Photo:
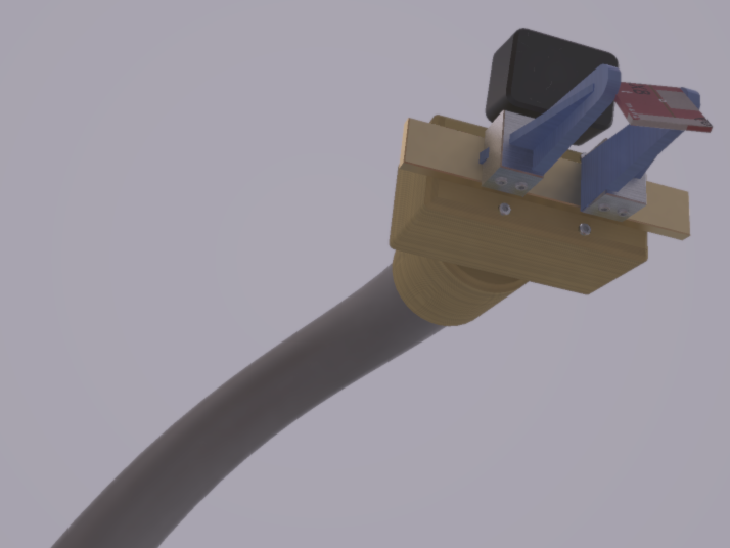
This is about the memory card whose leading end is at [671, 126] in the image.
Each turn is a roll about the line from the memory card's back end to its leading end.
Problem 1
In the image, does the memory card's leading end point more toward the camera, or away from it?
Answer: toward
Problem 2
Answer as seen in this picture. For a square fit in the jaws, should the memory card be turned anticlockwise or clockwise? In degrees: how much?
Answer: 11° clockwise
